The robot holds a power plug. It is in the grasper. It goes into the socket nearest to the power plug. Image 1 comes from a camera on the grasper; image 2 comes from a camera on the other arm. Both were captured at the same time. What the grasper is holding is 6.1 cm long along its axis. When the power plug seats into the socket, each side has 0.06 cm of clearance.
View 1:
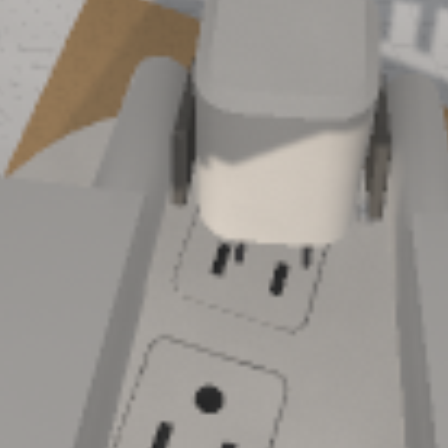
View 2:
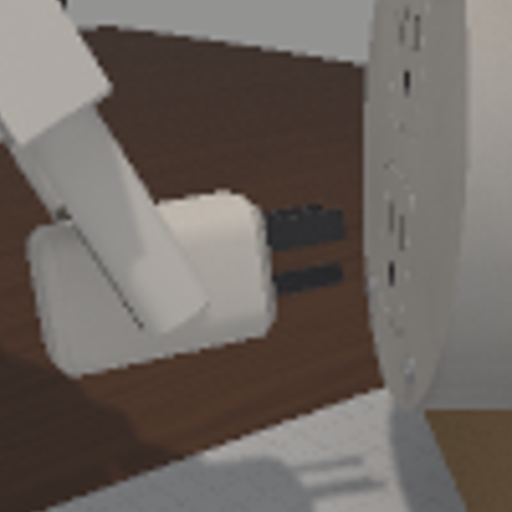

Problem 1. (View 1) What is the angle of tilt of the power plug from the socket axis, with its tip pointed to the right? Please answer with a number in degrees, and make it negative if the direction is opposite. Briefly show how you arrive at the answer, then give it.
Tip at [275, 230]
50 mm back along its center line: [286, 78]
If it were straight, that would be at [352, 128]
The difference has a component of 60.6 px to the left
At about 6.11 px/mm, that's 60.6 / 6.11 = 9.9 mm
Its rear end leans asin(9.9 / 50) = 11° that way, so its tip points to the right
=> 11
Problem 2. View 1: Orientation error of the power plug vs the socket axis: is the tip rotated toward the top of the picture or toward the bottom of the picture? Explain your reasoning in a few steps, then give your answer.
Tip at [275, 230]
50 mm back along its center line: [286, 78]
If it were straight, that would be at [352, 128]
The difference has a component of 49.1 px toward the top of the picture
At about 5.6 px/mm, that's 49.1 / 5.6 = 8.8 mm
Its rear end leans asin(8.8 / 50) = 10° that way, so its tip points toward the bottom of the picture
=> down
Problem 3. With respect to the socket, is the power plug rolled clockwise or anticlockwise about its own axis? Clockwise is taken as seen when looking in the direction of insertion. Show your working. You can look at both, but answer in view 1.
Across its tip, its midline runs from [239, 228] to [311, 233]
Matched to the socket, that would run from [240, 223] to [310, 238]
So it's rolled about 10° anticlockwise
=> anticlockwise
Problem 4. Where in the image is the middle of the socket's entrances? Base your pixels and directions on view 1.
[256, 247]
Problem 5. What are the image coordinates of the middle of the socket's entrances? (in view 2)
[394, 246]
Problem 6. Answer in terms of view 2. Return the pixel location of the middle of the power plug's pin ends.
[335, 244]
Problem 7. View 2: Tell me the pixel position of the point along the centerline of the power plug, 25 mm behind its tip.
[219, 266]
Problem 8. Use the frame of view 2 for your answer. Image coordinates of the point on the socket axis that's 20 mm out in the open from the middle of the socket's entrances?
[297, 245]
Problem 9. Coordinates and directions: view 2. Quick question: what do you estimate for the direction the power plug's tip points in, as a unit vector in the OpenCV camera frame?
[0.92, -0.23, 0.32]
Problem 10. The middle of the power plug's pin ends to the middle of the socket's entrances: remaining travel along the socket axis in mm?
12.0 mm
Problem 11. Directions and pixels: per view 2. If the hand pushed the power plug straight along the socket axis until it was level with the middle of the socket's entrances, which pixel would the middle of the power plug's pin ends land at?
[393, 245]
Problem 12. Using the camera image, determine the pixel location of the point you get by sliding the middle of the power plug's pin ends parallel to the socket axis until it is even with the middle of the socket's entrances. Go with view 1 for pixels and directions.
[261, 249]
